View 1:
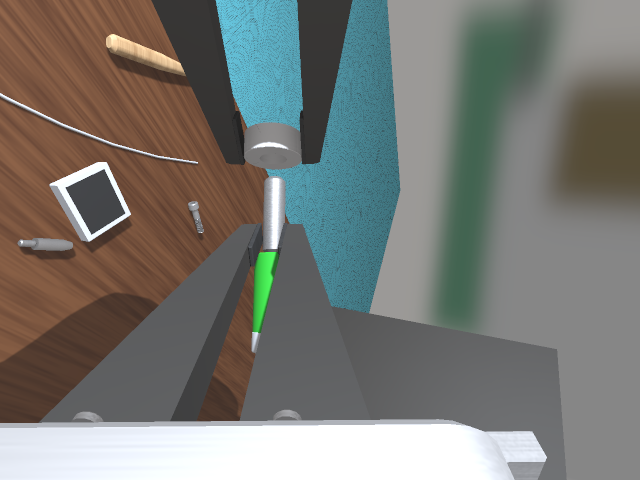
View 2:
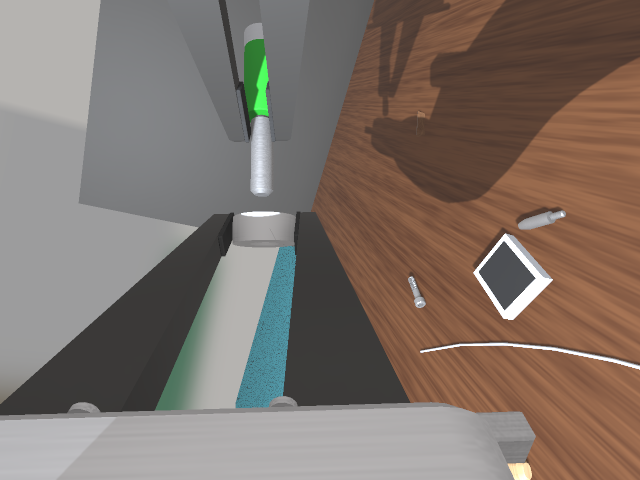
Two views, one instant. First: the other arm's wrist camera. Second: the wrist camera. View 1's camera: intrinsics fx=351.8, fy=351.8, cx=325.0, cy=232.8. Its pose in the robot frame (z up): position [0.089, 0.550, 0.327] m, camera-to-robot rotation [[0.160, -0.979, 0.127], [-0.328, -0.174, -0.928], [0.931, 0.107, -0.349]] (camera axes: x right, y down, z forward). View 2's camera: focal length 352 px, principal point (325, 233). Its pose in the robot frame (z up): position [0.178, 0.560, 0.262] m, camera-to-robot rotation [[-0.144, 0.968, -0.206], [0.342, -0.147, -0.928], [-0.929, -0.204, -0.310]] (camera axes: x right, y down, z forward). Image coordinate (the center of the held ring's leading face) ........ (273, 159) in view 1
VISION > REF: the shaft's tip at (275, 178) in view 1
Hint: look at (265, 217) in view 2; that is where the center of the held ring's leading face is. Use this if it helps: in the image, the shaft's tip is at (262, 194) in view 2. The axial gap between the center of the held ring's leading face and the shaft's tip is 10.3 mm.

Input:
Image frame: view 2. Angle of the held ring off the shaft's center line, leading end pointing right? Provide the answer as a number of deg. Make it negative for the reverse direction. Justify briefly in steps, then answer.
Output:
Leading end at (265, 217)
10 mm back along its center line: (265, 239)
If it were straight, that would be at (265, 239)
The difference has a component of 0.0 px right
At about 2.29 px/mm, that's 0.0 / 2.29 = 0.0 mm
Its rear end leans asin(0.0 / 10) = 0° that way
Answer: 0

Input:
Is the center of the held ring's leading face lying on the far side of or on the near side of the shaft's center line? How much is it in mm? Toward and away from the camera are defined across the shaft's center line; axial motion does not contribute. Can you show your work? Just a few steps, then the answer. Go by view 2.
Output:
View 2: leading end at (265, 217), shaft at (262, 194)
View 1: leading end at (273, 159), shaft at (275, 178)
Let g be the gap along the axis, d the offset away from view 2's camera, and s the offset to the right in view 2
s ≈ 1.4 mm
In view 2 it looks 10.2 mm out along the axis: 0.97 g + 0.25 d = 10.2
In view 1 it looks 9.2 mm out along the axis: 0.94 g - 0.32 d - 0.1 s = 9.2
Solving: g = 10.3 mm, d = 1.0 mm
Answer: Far side, 1.0 mm

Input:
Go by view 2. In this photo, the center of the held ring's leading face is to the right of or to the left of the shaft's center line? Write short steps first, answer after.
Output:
Leading end at (265, 217), shaft at (262, 194)
Gap along the axis ≈ 10.3 mm
Pushed straight on, it lands at (265, 195)
Its miss has a component of 3.2 px right
Scale that way ≈ 2.25 px/mm
Offset = 3.2 / 2.25 = 1.4 mm
Answer: Right
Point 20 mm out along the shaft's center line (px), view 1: (275, 139)
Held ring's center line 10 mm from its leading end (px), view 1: (273, 139)
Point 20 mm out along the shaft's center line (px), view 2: (261, 239)
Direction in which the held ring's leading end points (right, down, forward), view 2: [-0.02, -0.99, 0.15]
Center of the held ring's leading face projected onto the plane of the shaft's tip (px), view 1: (272, 179)
